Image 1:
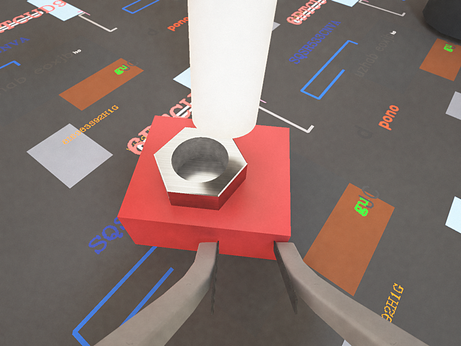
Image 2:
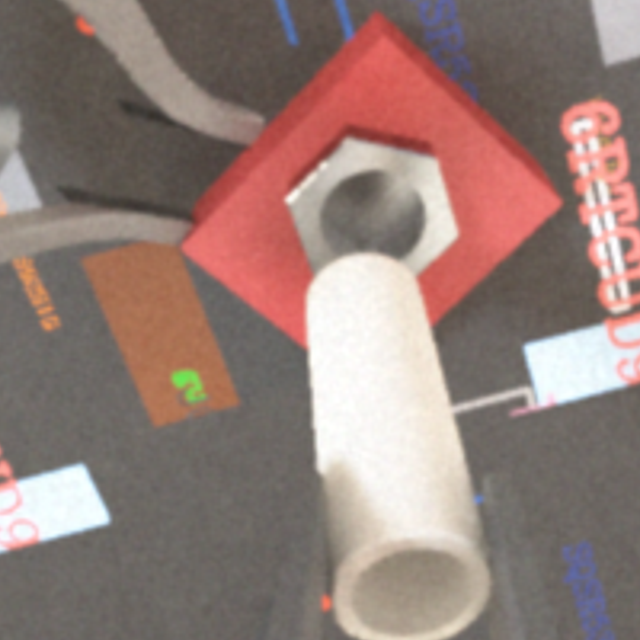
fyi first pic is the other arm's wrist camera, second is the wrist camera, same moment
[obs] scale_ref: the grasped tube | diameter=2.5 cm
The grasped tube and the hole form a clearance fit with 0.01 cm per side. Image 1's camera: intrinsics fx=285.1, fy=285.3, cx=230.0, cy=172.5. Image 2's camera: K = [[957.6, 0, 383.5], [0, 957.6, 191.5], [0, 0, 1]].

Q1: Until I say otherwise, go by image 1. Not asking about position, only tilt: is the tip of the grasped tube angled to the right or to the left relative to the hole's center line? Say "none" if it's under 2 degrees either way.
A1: left
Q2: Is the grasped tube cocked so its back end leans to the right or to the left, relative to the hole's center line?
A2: right
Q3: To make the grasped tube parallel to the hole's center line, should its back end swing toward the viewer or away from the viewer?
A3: toward
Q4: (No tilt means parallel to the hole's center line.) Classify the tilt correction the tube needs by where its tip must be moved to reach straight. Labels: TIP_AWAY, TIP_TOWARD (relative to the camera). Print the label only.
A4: TIP_AWAY
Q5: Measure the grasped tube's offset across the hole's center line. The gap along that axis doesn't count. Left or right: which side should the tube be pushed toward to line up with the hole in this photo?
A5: left
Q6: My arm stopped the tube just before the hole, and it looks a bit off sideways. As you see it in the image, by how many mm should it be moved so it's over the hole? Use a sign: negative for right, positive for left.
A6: +10.8 mm
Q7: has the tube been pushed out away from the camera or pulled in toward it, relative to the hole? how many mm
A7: pushed out away from the camera, 3.4 mm
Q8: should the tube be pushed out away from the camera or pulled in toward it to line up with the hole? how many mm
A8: pulled in toward the camera, 3.4 mm
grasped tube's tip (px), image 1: [224, 117]
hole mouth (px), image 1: [200, 158]
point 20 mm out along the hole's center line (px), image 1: [196, 126]
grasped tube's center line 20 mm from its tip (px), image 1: [227, 69]
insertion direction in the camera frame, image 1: [-0.02, 0.57, 0.82]
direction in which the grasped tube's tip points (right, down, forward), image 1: [-0.07, 0.67, 0.74]
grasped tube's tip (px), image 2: [363, 302]
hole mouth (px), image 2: [373, 220]
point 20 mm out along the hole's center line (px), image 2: [377, 255]
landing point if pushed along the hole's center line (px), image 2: [360, 262]
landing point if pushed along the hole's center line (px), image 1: [224, 151]
